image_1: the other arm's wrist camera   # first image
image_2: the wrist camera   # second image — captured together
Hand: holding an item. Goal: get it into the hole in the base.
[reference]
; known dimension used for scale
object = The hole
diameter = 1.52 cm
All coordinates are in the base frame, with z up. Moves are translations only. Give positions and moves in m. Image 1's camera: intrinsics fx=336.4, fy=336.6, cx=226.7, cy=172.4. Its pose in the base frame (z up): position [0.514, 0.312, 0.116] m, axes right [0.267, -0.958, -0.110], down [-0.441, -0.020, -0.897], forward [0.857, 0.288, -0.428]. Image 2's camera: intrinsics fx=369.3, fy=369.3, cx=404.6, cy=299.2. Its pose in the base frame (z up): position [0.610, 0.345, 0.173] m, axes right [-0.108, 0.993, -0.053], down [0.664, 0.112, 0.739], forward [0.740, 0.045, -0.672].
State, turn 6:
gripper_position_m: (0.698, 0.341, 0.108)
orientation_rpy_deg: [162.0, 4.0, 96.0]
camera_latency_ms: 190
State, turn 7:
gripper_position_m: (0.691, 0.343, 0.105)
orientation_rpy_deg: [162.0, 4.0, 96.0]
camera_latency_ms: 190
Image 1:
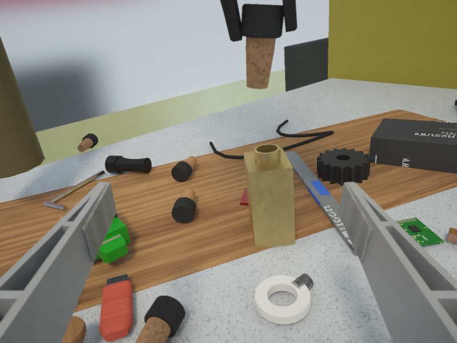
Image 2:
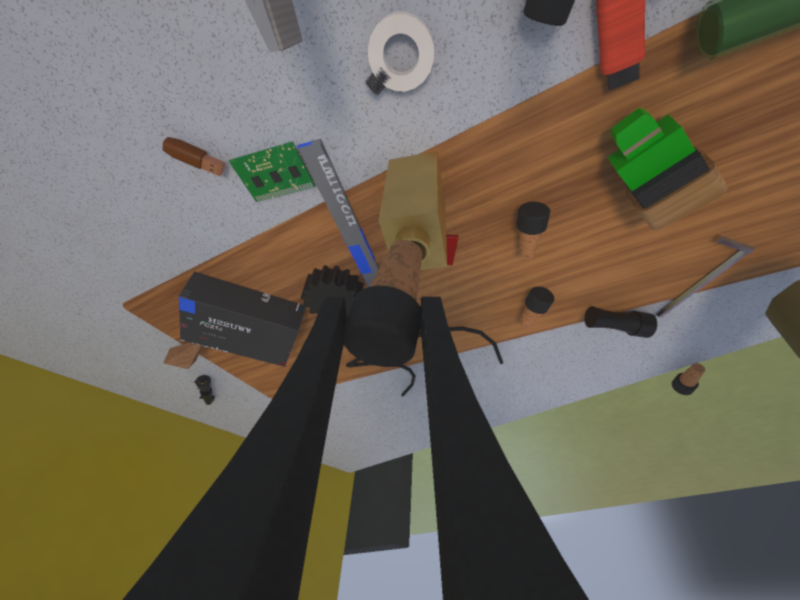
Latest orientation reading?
[162.0, 4.0, 96.0]

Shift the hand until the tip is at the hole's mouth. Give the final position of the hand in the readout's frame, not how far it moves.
(0.736, 0.348, 0.052)

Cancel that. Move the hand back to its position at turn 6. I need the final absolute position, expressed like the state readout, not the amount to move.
(0.698, 0.341, 0.108)
